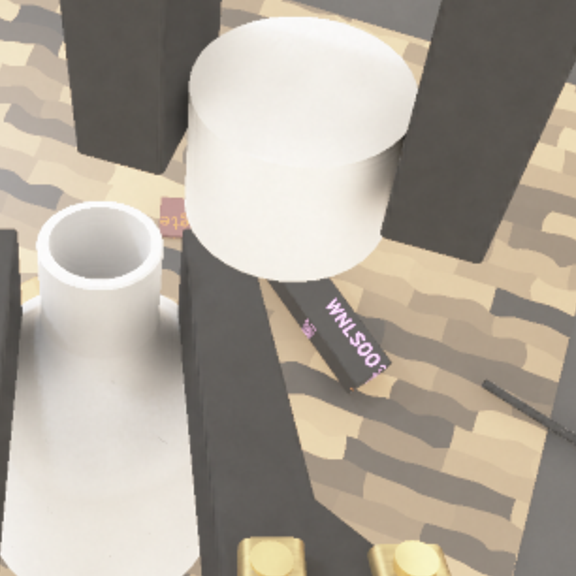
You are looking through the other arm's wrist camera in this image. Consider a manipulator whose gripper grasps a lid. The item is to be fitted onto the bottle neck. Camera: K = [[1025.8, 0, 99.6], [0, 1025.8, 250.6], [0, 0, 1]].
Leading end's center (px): (284, 204)
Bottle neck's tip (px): (100, 242)
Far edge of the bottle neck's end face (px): (106, 199)
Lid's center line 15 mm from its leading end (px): (299, 105)
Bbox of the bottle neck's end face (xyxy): [37, 199, 163, 288]
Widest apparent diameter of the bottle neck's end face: 126 px
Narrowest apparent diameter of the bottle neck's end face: 88 px
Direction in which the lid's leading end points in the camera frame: [0.04, 0.64, 0.77]
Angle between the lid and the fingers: 0 degrees
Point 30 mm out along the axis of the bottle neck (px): (100, 66)
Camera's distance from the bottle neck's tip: 14.6 cm
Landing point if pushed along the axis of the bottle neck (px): (261, 340)
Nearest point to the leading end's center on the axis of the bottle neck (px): (100, 106)
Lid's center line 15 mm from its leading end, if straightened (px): (303, 96)
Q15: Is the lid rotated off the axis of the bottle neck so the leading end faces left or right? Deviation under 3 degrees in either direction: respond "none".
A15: none
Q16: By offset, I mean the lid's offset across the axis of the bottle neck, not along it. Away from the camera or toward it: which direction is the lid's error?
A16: Toward the camera.
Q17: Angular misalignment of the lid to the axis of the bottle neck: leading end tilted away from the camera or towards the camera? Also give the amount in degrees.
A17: Away, 5 degrees
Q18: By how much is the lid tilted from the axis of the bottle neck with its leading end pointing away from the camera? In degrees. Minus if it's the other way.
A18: 5
